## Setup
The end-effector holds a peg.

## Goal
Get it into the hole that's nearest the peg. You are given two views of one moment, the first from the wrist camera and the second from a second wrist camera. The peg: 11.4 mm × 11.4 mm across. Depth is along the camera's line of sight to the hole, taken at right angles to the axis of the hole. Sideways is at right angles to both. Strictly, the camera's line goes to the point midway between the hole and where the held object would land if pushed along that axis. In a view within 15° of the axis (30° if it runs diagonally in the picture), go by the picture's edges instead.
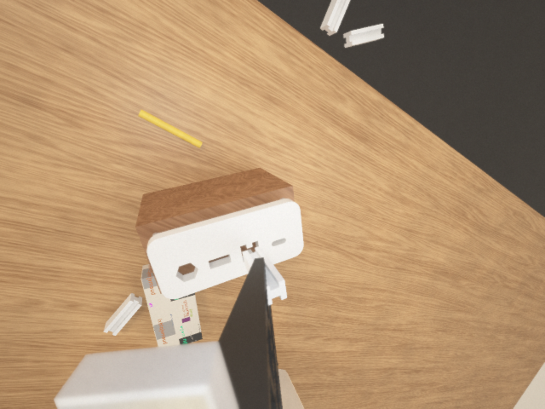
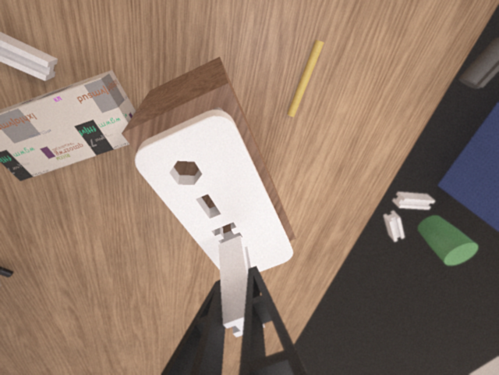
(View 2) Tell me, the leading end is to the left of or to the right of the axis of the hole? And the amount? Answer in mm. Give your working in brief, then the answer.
Leading end at x=234, y=247, hole at x=227, y=234
Gap along the axis ≈ 12.2 mm
Pushed straight in, it lands at x=232, y=229
Its miss has a component of 5.3 px to the right
Scale that way ≈ 1.93 px/mm
Offset = 5.3 / 1.93 = 2.7 mm
=> right, 2.7 mm
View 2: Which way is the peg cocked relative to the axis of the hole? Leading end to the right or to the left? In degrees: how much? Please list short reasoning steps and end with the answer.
Leading end at x=234, y=247
30 mm back along its center line: x=242, y=307
If it were straight, that would be at x=242, y=307
The difference has a component of 0.0 px to the right
At about 2.63 px/mm, that's 0.0 / 2.63 = 0.0 mm
Its tail end leans asin(0.0 / 30) = 0° that way
=> 0°
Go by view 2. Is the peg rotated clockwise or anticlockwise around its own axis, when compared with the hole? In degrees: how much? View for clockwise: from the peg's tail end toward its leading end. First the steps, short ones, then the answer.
Across its leading end, its midline runs from x=223, y=251 to x=245, y=242
Matched to the hole, that would run from x=223, y=251 to x=245, y=242
So it's rolled about 0°
=> 0°
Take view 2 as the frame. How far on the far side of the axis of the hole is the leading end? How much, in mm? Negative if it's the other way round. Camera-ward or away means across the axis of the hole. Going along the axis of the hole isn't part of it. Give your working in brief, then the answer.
View 2: leading end at x=234, y=247, hole at x=227, y=234
View 1: leading end at x=252, y=256, hole at x=250, y=251
Let g be the gap along the axis, d the offset away from view 2's camera, and s the offset to the right in view 2
s ≈ 2.7 mm
In view 2 it looks 6.5 mm out along the axis: 0.71 g + 0.7 d - 0.01 s = 6.5
In view 1 it looks -0.7 mm across the axis (right is positive): 0.78 d + 0.62 s = -0.7
Solving: g = 12.2 mm, d = -3.0 mm
=> -3.0
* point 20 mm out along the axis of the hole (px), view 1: x=260, y=267
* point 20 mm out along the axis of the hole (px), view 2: x=230, y=265
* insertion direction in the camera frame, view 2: [-0.15, -0.57, 0.81]
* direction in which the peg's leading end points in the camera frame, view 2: [-0.15, -0.57, 0.81]
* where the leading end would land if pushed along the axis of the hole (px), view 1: x=246, y=247
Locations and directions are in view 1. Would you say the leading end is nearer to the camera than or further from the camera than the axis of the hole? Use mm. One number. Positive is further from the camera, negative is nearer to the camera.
-4.1
